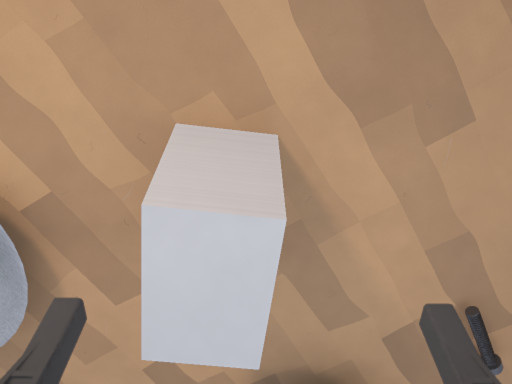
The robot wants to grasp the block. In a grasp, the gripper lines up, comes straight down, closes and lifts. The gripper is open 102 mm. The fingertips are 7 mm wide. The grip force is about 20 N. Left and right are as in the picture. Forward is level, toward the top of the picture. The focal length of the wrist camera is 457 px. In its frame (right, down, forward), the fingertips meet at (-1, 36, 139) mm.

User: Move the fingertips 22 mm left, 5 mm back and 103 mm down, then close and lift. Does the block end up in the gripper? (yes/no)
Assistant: yes
